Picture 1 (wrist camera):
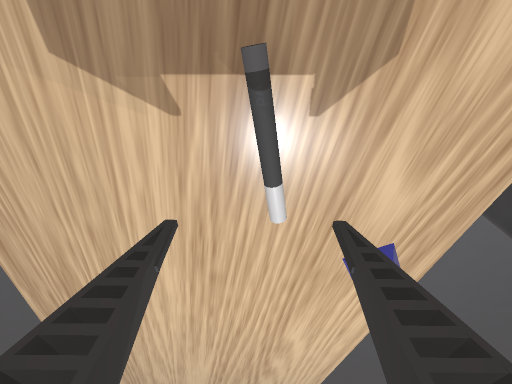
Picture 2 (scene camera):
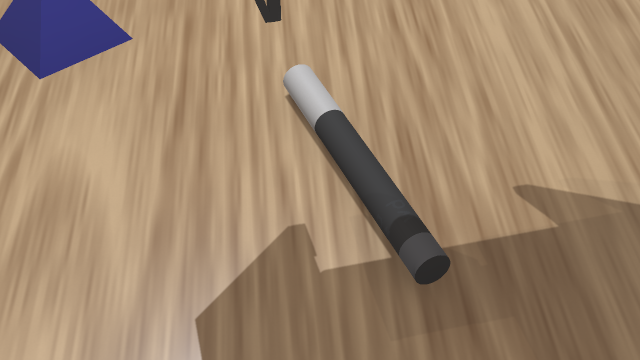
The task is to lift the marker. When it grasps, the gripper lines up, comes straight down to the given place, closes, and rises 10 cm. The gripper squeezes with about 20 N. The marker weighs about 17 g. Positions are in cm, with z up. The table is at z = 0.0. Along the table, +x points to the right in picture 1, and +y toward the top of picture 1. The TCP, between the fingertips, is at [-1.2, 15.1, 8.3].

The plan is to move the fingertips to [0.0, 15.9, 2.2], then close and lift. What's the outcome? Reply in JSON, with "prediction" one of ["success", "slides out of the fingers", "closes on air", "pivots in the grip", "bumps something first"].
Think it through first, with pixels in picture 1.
Open fingertips: [215, 157] and [327, 158]
Their height above the table: 2.2 cm
Way in: clear.
Between the pads: nothing. They close 0.6 cm short of it.
Answer: {"prediction": "closes on air"}

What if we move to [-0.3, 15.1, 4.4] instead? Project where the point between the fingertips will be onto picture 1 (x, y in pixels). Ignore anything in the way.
[268, 183]

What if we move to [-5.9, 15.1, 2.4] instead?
[191, 169]
